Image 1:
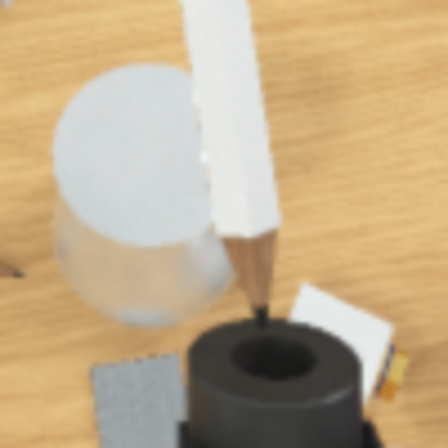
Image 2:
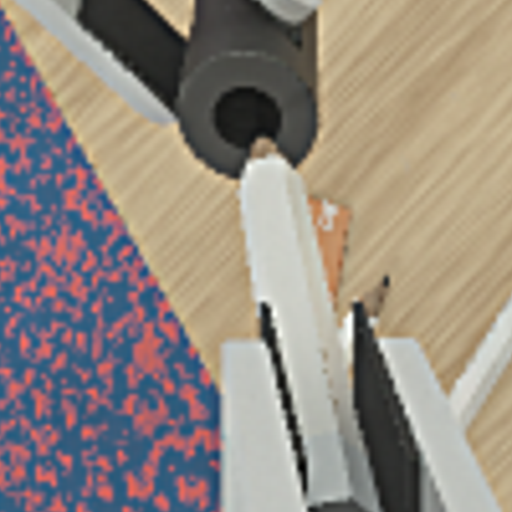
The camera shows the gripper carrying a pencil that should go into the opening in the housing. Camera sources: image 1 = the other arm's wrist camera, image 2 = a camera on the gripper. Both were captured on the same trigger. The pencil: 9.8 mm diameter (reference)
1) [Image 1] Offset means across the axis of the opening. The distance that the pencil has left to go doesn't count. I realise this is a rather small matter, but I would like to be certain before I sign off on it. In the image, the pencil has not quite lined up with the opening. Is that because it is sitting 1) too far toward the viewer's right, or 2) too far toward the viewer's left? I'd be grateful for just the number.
2
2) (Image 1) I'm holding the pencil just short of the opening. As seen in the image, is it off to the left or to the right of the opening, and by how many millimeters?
To the left, 1 mm
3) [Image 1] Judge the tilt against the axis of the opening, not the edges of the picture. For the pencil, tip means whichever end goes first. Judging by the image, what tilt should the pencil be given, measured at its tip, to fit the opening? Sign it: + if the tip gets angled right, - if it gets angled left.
-8°
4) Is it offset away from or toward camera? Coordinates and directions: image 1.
Away
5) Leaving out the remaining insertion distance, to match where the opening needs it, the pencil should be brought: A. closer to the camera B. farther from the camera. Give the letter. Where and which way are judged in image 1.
A
